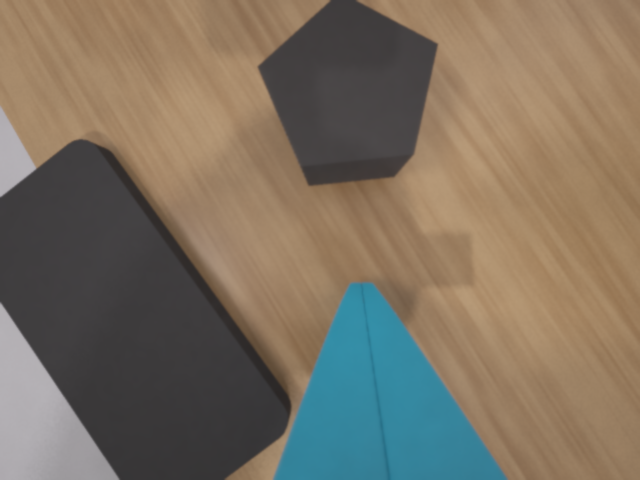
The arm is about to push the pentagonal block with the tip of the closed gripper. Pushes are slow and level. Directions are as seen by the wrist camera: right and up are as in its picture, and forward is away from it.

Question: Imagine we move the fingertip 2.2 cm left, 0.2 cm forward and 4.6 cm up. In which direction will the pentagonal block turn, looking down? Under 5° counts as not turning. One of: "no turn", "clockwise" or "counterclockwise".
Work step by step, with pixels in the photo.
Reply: The push goes from (360, 287) to (303, 165).
In the photo, it goes mostly up.
The center of mass is at (347, 106). Projected to the push's height, it's at (346, 116).
The push's line passes left of the center of mass.
Pushing up, left of the center of mass, turns it clockwise.
Answer: clockwise

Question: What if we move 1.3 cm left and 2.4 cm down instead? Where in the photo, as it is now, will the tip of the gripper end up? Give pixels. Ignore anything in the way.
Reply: (327, 353)

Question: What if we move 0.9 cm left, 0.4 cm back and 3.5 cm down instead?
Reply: (338, 387)

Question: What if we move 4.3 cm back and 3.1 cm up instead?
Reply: (390, 177)
